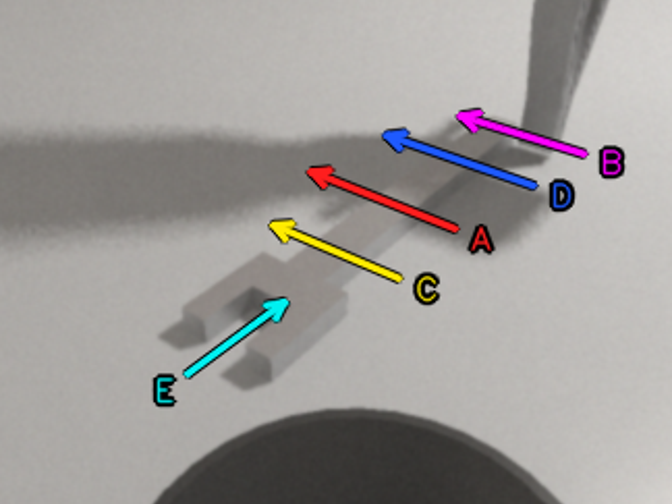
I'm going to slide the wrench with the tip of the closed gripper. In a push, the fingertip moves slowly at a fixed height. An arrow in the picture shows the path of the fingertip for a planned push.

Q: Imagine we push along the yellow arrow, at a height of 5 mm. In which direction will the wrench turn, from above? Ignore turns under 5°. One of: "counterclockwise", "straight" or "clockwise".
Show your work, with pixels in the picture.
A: The push goes from [399, 278] to [273, 225].
In the picture, it goes mostly left.
The center of mass is at [386, 218].
The push's line passes below the center of mass.
Pushing left, below the center of mass, turns it clockwise.
Answer: clockwise
